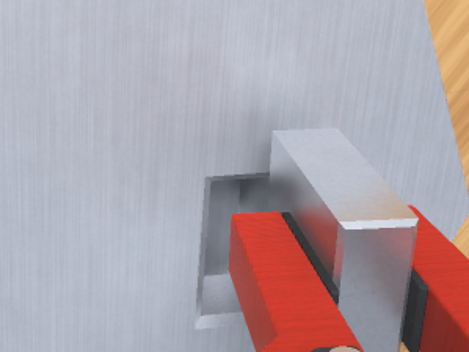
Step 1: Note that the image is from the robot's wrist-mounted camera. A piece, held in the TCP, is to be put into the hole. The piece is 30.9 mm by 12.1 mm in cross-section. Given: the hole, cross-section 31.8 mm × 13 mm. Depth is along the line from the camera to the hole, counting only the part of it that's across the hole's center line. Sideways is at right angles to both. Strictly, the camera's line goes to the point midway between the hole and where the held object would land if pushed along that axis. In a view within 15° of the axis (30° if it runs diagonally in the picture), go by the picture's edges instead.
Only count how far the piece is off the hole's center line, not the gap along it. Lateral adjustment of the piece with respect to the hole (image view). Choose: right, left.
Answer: Left
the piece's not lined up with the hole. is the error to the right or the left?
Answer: to the right
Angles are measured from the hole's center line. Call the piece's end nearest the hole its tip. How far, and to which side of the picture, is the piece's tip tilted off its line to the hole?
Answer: 6° to the right
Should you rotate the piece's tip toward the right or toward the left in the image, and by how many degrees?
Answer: Toward the left, 6°
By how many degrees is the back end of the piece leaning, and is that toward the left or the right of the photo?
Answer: 6°, toward the left.
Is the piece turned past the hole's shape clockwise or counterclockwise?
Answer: counterclockwise
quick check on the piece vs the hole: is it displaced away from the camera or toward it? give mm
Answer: toward the camera, 6 mm
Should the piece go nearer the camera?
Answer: No
